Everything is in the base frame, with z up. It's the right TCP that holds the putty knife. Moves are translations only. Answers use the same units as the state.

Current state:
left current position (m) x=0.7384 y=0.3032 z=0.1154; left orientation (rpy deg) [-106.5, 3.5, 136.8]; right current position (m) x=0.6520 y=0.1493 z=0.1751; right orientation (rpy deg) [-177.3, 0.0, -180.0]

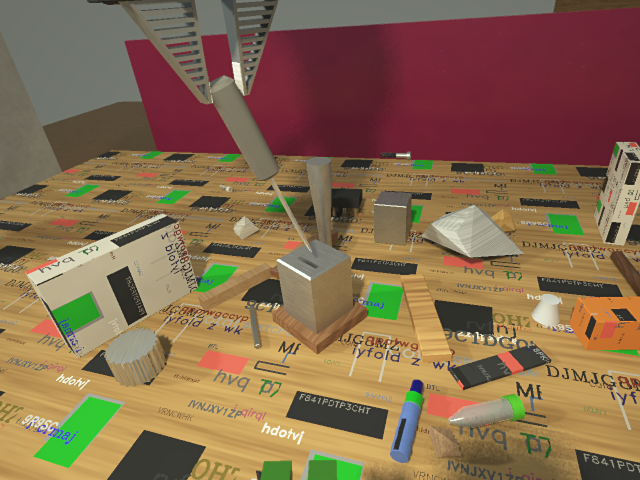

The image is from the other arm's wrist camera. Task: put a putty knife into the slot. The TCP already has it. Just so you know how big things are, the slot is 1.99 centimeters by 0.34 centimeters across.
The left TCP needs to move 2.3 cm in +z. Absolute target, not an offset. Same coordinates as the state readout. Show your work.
Now at x=0.7384 y=0.3032 z=0.1154
Move by x=0.0000 y=0.0000 z=0.0230
x: 0.7384 + 0.0000 = 0.7384
y: 0.3032 + 0.0000 = 0.3032
z: 0.1154 + 0.0230 = 0.1384
Final answer: x=0.7384 y=0.3032 z=0.1384

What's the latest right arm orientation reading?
[-177.3, 0.0, -180.0]
